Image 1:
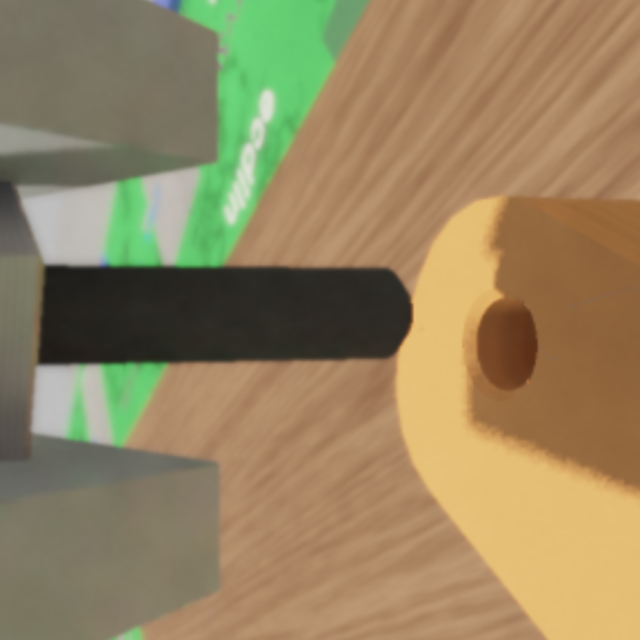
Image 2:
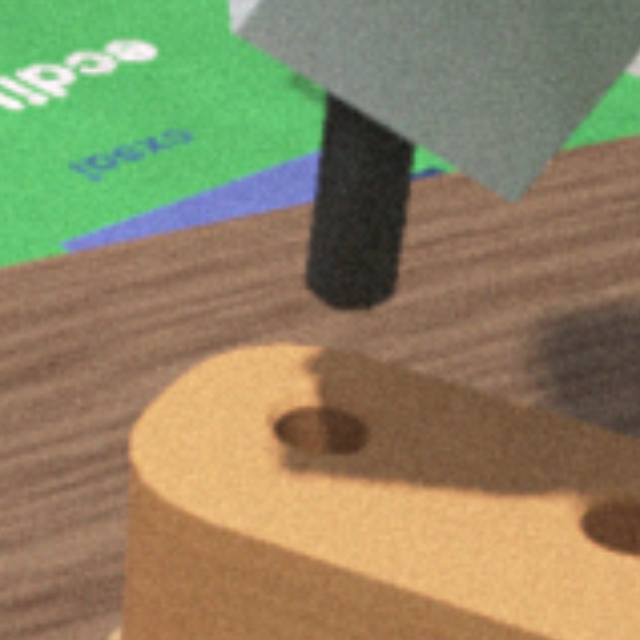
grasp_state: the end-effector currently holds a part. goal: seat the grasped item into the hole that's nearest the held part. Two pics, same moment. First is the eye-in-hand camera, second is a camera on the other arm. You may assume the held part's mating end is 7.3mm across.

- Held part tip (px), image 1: (396, 313)
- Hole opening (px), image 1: (497, 344)
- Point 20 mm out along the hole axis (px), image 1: (272, 347)
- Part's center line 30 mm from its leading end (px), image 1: (17, 315)
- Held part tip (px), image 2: (348, 297)
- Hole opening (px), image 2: (323, 423)
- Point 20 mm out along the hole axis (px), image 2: (345, 199)
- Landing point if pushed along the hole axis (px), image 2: (337, 406)
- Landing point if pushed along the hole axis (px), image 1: (508, 312)

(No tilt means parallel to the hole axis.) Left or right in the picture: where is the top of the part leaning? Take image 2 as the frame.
Right

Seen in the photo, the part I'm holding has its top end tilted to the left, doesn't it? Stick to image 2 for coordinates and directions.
No

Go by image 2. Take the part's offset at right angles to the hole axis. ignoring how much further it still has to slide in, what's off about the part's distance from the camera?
it's too far

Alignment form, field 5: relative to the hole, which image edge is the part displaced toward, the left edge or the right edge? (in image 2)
Right edge

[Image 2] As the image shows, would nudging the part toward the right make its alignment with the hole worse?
Yes
